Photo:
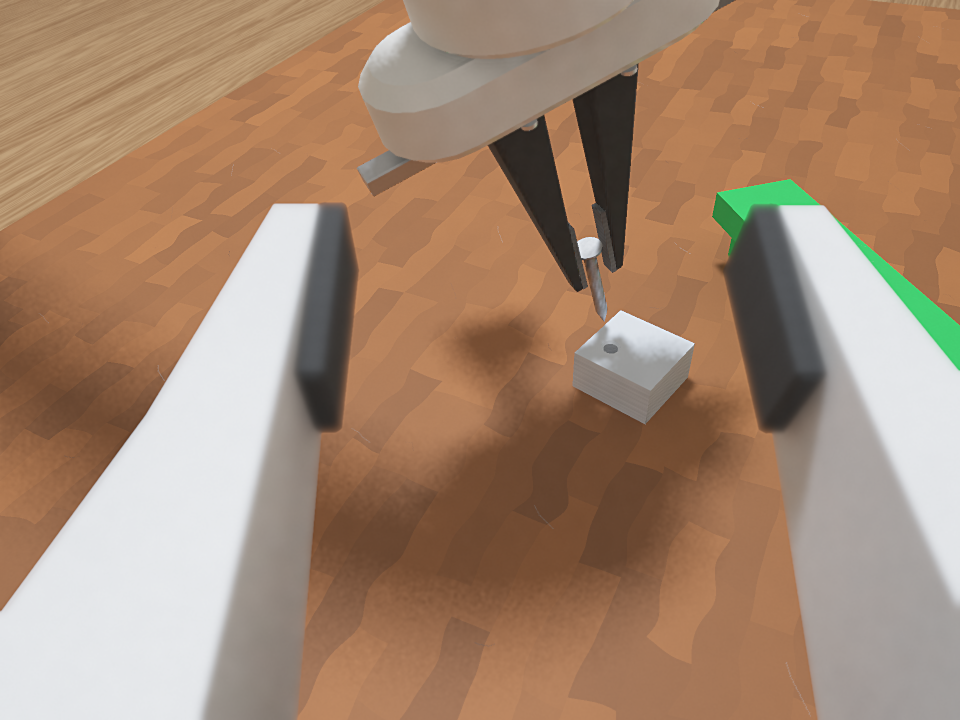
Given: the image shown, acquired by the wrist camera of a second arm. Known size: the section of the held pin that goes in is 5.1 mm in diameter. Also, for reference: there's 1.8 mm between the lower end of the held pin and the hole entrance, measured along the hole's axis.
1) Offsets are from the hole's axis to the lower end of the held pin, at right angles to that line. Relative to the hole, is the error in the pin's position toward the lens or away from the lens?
Away from the lens
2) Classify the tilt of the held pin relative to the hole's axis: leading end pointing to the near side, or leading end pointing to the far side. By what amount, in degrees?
far side, 11°
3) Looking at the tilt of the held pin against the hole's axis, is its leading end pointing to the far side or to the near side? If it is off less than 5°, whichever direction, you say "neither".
far side
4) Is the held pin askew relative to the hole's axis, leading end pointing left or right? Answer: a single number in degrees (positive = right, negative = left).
11
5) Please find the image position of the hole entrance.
(610, 346)
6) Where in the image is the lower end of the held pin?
(604, 320)
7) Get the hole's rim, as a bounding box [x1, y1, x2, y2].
[603, 342, 618, 351]
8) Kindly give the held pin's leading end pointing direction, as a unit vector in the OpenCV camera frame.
[0.27, 0.60, 0.75]
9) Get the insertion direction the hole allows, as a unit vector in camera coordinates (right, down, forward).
[0.04, 0.74, 0.67]
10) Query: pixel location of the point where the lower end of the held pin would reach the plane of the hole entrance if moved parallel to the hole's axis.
(603, 324)
